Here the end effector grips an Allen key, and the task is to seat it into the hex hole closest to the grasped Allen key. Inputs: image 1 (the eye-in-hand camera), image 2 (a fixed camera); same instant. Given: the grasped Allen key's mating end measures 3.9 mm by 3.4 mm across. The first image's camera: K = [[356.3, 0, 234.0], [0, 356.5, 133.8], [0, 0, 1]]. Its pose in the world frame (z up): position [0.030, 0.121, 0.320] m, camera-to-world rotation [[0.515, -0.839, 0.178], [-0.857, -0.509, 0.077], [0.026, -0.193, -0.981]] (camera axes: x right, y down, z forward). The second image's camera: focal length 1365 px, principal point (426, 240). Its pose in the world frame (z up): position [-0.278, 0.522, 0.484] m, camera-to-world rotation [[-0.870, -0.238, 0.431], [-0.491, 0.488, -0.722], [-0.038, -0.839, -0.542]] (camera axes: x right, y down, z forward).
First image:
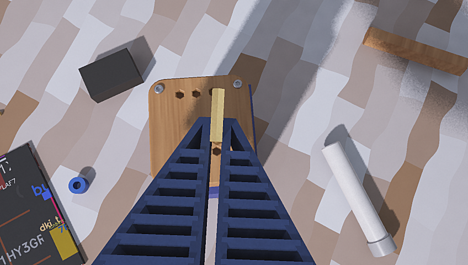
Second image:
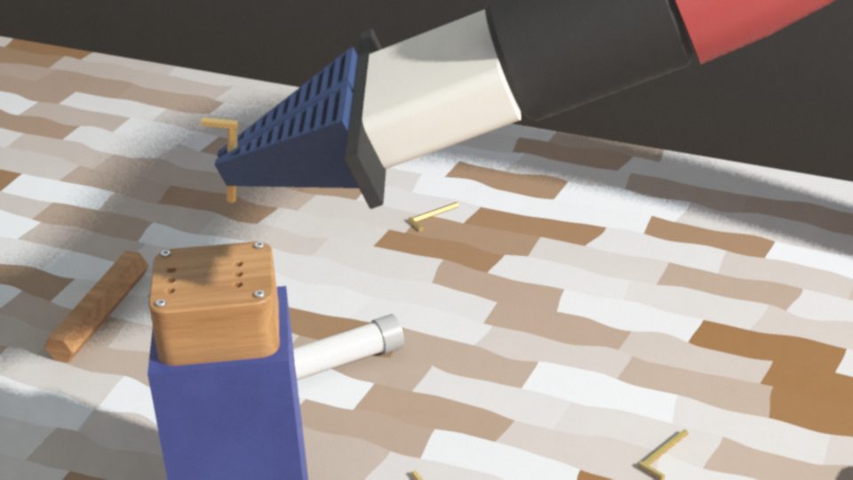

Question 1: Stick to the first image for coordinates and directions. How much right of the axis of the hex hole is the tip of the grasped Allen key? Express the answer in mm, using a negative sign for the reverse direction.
0.8

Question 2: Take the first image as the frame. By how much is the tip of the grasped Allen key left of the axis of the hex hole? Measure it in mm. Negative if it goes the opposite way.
-0.8

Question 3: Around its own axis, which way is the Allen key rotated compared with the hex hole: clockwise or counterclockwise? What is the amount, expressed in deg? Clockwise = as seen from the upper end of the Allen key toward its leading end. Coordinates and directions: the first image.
Can't tell exactly from this view: probably between 25° clockwise and 3° counterclockwise. I'd look again from closer, or from another side.

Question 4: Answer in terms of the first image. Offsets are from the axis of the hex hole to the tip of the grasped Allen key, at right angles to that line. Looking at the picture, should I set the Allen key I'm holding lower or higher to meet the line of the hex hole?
higher

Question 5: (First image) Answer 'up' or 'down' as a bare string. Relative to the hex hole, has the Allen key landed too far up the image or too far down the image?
down

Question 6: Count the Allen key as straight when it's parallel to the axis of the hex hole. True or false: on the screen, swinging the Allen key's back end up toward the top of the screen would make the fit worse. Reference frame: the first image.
False

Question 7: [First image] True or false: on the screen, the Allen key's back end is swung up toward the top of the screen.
False
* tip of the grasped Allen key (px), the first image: (217, 140)
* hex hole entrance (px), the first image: (216, 150)
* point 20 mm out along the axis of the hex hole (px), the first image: (215, 143)
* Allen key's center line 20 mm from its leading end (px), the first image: (216, 137)
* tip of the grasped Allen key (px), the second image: (231, 200)
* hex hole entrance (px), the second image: (237, 263)
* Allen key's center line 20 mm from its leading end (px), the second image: (232, 159)
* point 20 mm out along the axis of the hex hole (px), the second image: (232, 225)
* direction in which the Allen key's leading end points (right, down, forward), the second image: [-0.09, 0.85, 0.52]
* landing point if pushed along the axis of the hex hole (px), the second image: (239, 262)
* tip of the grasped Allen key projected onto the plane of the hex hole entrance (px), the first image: (218, 152)
